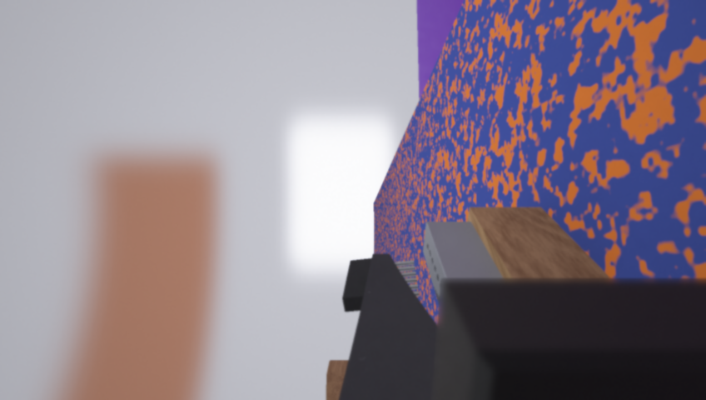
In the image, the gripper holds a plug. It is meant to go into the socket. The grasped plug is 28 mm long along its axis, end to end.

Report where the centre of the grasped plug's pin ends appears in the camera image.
[416, 276]
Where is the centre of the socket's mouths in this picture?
[433, 265]
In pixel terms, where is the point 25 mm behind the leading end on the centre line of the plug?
[355, 282]
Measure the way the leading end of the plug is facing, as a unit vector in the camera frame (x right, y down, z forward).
[0.98, -0.13, -0.13]
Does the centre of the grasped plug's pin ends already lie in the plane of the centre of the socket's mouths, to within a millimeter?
No
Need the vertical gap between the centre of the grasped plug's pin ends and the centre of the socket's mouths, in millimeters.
5.7 mm
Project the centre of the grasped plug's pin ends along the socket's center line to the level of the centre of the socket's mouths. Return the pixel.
[430, 276]
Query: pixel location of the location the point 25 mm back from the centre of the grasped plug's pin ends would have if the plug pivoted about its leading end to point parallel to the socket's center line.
[354, 276]
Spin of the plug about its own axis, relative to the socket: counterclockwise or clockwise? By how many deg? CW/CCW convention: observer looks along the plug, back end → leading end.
Counterclockwise, 10.4°
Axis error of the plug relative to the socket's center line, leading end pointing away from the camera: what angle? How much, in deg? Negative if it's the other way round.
-8.7
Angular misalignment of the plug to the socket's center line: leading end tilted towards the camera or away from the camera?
Towards
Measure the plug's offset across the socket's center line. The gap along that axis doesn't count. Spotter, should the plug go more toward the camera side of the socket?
Yes
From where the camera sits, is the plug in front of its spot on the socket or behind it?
behind
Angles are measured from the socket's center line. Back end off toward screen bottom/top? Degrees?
Toward screen bottom, 5.8°
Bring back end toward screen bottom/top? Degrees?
Toward screen top, 5.8°
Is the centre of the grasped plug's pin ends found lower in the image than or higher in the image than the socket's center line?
Lower
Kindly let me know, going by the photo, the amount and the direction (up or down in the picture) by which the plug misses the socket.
Down, 4.4 mm
